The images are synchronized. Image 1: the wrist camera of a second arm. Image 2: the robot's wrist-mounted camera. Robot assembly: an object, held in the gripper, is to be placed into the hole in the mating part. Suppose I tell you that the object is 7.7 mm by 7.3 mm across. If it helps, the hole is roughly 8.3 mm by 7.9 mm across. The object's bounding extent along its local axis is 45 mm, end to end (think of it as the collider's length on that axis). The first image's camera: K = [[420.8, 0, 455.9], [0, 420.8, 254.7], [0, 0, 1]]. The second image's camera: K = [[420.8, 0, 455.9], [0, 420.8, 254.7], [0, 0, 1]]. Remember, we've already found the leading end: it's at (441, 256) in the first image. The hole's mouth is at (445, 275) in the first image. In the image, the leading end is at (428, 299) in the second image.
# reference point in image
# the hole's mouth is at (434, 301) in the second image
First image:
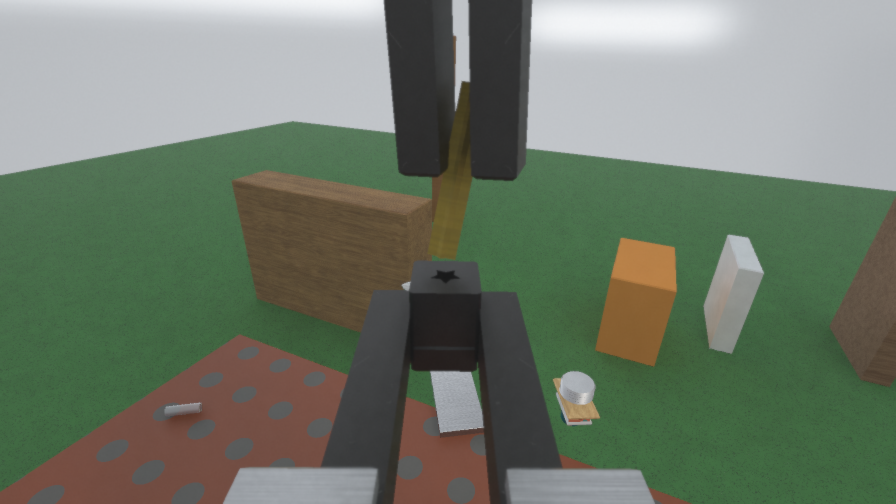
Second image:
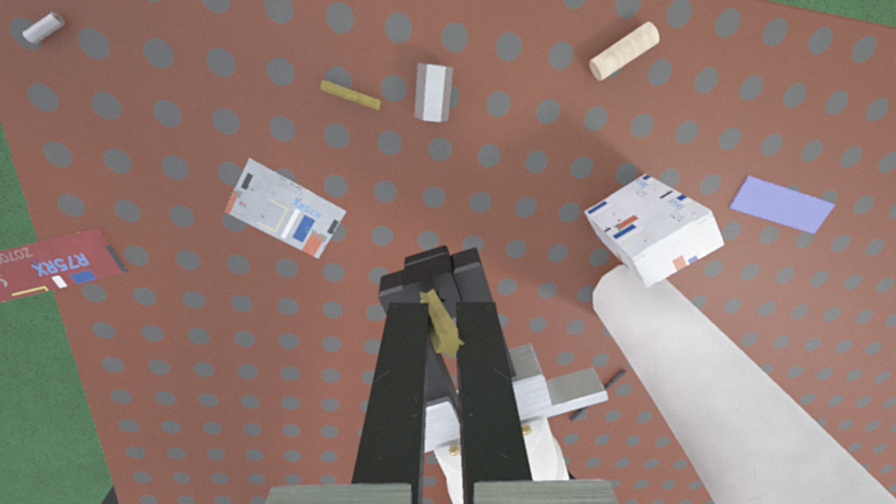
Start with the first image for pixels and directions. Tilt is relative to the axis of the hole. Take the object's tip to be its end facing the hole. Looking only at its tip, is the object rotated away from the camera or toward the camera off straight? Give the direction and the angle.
Toward the camera, 14°
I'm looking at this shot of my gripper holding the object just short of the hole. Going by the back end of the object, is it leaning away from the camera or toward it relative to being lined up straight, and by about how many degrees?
Away from the camera, 14°
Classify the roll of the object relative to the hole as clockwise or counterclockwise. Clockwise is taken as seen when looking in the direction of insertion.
Clockwise
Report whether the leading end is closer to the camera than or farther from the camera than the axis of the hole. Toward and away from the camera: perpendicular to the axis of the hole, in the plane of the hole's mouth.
Farther
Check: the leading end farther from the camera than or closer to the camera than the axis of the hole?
Farther
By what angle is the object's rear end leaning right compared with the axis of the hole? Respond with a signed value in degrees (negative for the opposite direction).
+11
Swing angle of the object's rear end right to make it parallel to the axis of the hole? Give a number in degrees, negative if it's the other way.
-11
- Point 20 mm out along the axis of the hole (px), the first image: (446, 204)
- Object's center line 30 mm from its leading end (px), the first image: (464, 144)
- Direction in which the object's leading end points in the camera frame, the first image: [-0.20, 0.96, 0.17]
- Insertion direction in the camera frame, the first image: [-0.03, 0.91, 0.42]
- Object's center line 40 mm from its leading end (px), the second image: (446, 337)
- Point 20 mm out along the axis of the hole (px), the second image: (436, 333)
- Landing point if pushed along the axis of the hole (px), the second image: (427, 293)
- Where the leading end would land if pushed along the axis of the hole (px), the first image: (441, 269)
